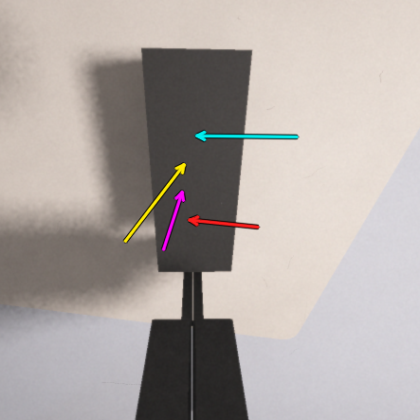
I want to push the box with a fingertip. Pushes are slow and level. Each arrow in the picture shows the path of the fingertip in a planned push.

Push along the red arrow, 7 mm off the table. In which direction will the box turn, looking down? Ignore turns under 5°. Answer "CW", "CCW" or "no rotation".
CW
